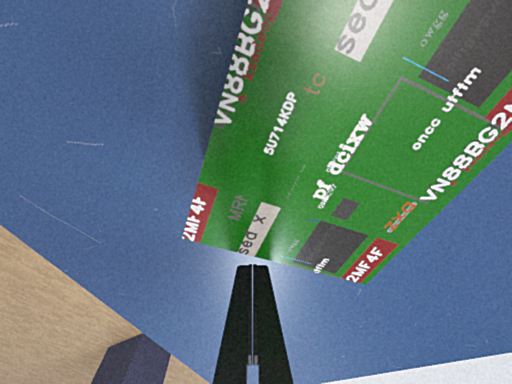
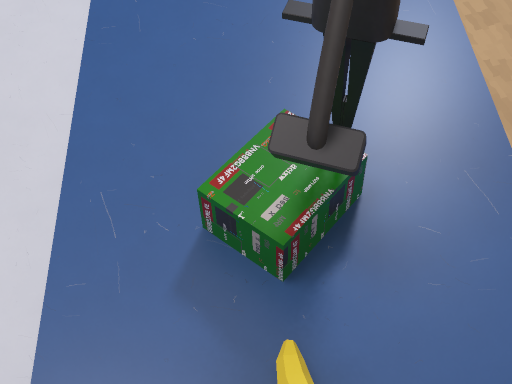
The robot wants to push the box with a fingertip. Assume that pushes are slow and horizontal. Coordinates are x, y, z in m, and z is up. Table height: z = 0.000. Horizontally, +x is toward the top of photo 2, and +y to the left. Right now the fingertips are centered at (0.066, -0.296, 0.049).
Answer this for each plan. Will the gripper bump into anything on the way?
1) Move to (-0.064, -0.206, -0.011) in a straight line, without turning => Yes
